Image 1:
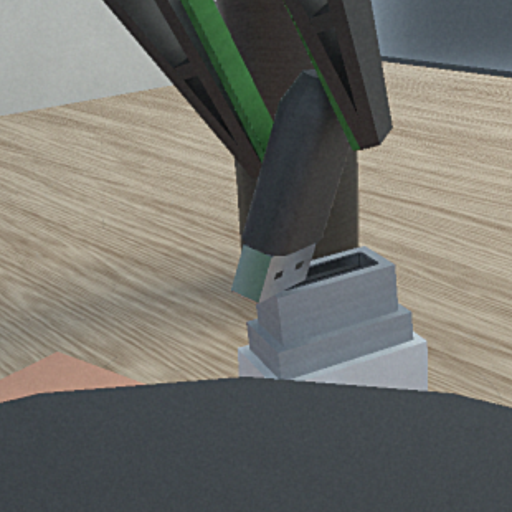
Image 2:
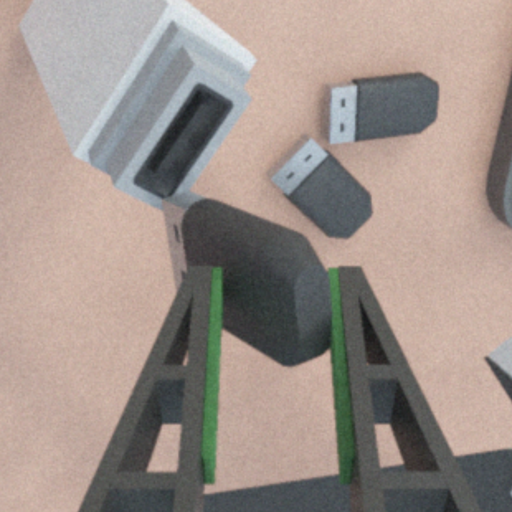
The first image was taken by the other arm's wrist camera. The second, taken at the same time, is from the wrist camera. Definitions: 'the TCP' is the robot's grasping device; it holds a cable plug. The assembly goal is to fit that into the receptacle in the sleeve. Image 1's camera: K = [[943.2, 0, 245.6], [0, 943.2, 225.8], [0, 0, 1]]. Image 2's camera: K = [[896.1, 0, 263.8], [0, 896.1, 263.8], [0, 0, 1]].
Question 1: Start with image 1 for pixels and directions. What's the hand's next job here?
Swing the cable plug's tail end 21 degrees left, pivoting on its tip. Twist it 38 degrees clockwise, as seen from its tail end. Move the cable plug 11.1 mm right and 15.1 mm away from the camera. Then push it straight in.
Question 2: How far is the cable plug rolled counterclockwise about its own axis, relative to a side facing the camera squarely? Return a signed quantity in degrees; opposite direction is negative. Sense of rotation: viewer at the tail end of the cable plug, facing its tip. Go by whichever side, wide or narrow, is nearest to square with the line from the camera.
-22
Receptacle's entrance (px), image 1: (323, 270)
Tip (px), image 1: (269, 285)
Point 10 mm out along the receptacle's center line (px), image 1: (319, 226)
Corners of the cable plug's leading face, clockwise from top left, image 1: (230, 291), (279, 269), (304, 280), (258, 304)
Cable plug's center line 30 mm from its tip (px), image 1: (312, 138)
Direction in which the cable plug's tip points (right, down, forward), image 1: [-0.25, 0.92, 0.32]
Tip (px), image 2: (182, 245)
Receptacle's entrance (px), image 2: (182, 143)
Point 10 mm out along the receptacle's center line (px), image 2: (194, 166)
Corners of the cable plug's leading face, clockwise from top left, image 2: (160, 198), (189, 190), (203, 289), (176, 299)
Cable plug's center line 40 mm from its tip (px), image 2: (307, 308)
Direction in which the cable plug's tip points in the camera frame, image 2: [-0.54, -0.25, 0.80]
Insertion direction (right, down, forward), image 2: [-0.28, -0.51, 0.81]
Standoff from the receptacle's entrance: 4.7 mm
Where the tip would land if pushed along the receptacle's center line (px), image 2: (178, 233)
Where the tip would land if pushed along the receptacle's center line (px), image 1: (271, 307)
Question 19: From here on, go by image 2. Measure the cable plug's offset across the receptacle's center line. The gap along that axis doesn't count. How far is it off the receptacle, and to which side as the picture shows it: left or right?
7.7 mm to the left
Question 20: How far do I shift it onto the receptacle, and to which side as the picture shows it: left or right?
7.7 mm to the right
